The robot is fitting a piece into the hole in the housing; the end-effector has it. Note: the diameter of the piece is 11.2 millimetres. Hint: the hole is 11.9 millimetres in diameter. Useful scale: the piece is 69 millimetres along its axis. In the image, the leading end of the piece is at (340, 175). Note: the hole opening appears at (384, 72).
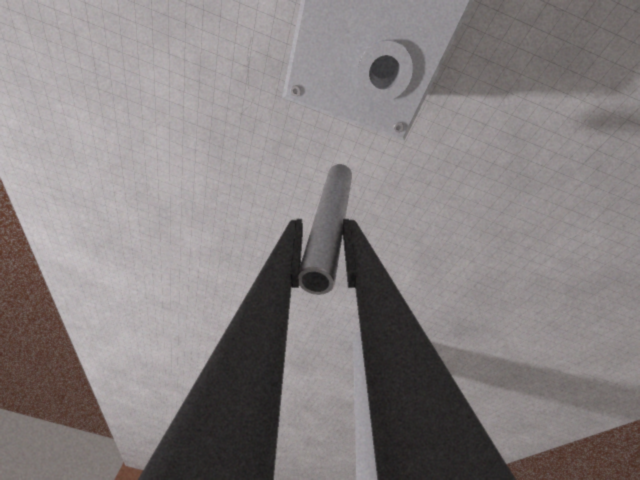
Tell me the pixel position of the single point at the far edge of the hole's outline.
(381, 89)
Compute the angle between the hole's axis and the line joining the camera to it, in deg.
11.7°
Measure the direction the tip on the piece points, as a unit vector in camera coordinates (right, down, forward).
[0.15, -0.60, 0.78]
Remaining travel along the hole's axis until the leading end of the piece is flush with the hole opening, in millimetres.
Can't tell exactly when looking along the axis: probably 0 to 12 mm. A side view would settle it.
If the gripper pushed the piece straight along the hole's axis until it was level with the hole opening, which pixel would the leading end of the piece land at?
(341, 169)
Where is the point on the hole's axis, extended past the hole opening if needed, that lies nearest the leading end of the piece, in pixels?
(384, 76)
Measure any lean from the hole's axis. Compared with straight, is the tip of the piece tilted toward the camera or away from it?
The tip is tilted 2.5° away from the camera.
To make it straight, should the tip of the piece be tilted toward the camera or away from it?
The tip should be tilted 2.5° toward the camera.
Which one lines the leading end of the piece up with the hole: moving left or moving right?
Right
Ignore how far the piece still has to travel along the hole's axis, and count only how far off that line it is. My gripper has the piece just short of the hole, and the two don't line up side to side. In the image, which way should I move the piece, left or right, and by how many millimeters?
Right, 12.7 mm
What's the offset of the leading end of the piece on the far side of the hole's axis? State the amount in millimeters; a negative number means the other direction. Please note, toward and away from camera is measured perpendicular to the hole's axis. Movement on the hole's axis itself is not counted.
42.3
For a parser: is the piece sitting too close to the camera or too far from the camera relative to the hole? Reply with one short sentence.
It is too far from the camera.
